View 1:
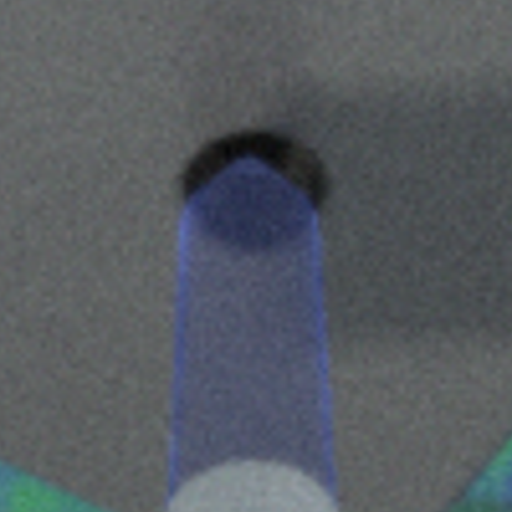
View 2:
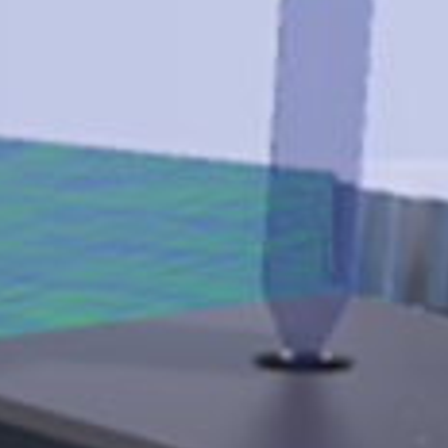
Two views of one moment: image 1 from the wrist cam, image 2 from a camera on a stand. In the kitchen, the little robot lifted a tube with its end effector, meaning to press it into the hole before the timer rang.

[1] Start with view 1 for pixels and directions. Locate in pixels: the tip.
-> [248, 171]
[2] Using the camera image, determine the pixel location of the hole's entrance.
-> [254, 194]
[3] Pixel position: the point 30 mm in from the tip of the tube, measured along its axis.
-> [251, 410]
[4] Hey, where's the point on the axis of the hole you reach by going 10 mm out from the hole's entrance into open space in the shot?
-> [255, 266]
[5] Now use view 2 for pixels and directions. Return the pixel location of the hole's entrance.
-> [303, 362]
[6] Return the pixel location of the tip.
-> [302, 365]
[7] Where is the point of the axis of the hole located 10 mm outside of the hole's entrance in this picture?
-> [310, 270]
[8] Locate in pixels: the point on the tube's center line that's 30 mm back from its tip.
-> [321, 87]
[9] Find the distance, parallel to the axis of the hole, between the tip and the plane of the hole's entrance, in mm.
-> 0.2 mm
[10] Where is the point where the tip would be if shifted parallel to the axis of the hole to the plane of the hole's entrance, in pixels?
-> [302, 366]
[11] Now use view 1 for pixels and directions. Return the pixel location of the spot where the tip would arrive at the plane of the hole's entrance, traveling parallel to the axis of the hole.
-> [248, 170]
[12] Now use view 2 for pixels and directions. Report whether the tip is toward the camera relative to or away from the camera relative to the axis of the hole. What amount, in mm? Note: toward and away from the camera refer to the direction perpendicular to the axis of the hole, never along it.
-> toward, 2.2 mm
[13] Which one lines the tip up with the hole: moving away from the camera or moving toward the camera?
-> away
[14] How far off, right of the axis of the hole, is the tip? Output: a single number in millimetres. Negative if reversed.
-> -0.1
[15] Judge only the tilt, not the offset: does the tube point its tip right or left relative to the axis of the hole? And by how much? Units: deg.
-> 0°
